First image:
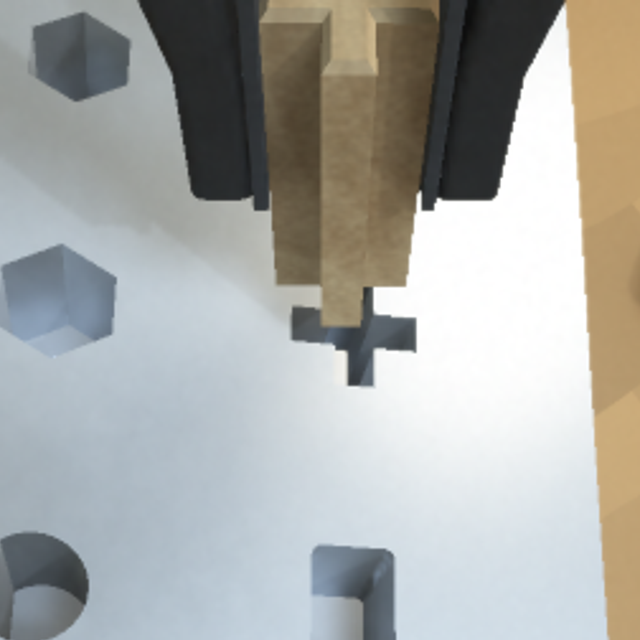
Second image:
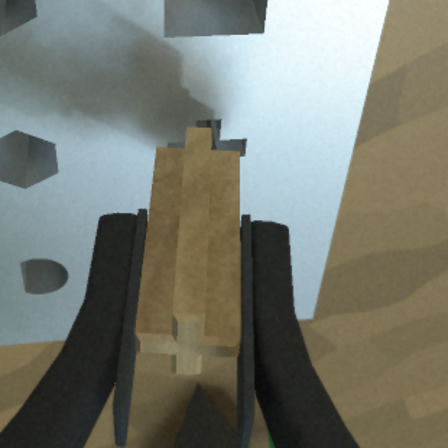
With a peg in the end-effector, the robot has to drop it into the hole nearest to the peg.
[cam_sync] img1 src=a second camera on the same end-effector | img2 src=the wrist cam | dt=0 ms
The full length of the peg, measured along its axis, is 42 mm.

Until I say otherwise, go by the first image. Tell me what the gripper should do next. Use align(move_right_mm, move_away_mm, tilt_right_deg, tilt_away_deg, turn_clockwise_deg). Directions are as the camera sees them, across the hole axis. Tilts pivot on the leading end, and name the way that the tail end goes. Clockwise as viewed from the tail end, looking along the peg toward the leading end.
align(3.7, -3.2, 9, 3, 0)
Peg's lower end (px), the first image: (341, 273)
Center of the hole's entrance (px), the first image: (354, 329)
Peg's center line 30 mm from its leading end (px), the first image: (346, 92)
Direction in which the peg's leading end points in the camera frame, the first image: [0.01, 0.30, 0.95]
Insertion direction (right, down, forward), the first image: [-0.15, 0.30, 0.94]
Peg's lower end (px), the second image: (197, 155)
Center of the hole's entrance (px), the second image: (206, 149)
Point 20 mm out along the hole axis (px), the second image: (221, 226)
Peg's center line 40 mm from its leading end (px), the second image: (187, 339)
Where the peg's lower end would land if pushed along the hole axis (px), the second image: (194, 135)
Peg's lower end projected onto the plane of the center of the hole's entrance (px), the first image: (333, 298)
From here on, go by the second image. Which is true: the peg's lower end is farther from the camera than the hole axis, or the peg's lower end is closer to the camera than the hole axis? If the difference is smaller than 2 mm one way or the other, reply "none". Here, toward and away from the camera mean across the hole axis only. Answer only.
Closer
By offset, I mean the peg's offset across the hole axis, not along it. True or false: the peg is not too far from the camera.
True
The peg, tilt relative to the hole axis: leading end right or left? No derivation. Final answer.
Right
